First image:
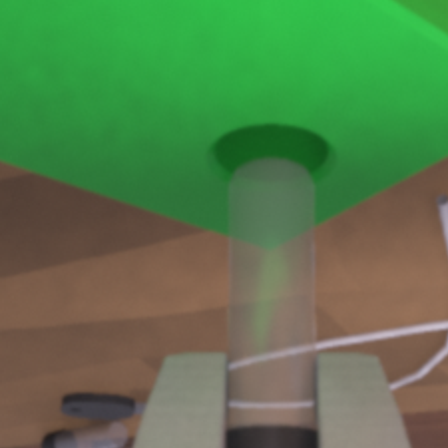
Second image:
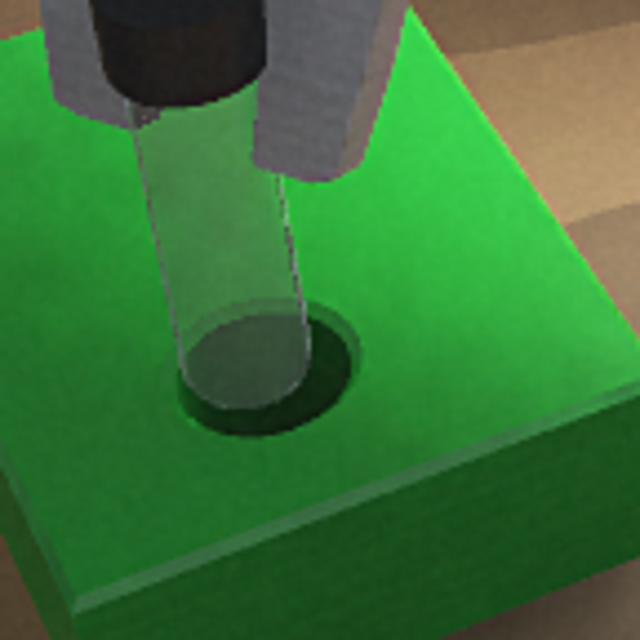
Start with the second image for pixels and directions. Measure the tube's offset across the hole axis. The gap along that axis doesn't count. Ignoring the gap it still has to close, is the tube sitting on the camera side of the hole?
Yes
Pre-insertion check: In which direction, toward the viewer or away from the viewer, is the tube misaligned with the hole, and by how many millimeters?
Toward the viewer, 1 mm
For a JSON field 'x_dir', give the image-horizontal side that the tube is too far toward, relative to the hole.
left
